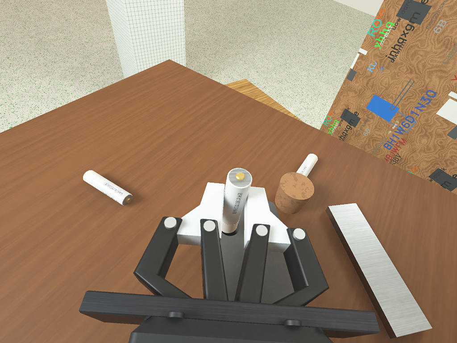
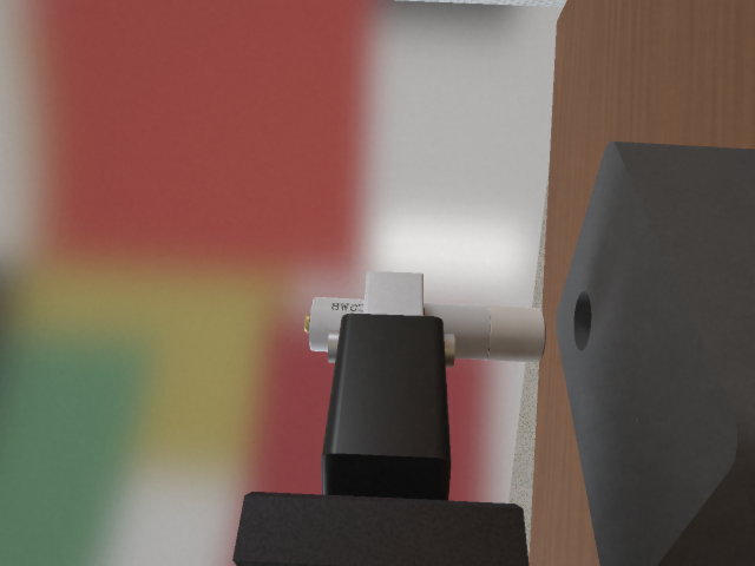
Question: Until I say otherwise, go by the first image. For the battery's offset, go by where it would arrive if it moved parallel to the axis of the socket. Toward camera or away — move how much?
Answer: 3.1 mm away from the camera.

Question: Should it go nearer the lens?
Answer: No

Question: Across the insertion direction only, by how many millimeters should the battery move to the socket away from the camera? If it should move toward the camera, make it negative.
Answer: +3.1 mm

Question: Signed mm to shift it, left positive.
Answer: -1.3 mm

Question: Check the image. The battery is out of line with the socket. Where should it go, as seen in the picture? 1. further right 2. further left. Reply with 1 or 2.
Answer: 1

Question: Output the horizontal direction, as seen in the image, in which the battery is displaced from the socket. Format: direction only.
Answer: left

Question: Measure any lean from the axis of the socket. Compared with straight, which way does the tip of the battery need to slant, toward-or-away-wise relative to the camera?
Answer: Toward the camera
